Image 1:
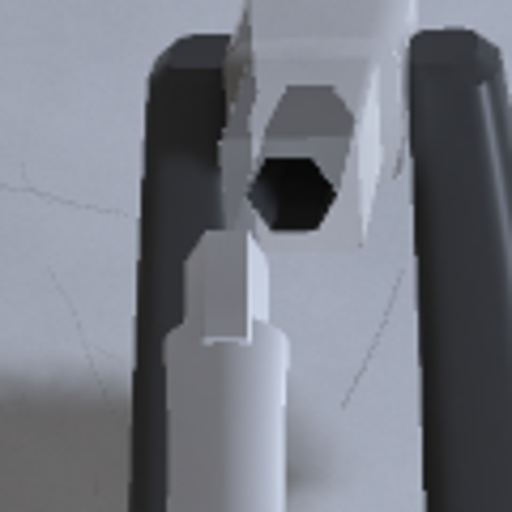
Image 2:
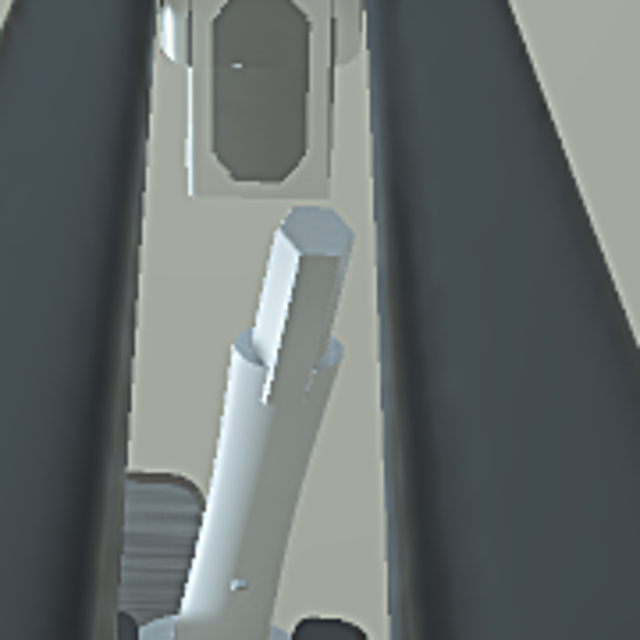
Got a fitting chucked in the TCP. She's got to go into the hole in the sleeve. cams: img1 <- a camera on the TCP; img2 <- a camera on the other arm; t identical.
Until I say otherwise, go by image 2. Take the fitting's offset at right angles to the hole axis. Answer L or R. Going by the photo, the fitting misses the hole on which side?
R
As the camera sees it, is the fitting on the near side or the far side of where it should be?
the near side
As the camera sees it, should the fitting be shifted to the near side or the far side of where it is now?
the far side
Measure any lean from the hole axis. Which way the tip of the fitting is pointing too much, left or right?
It points too much to the right.
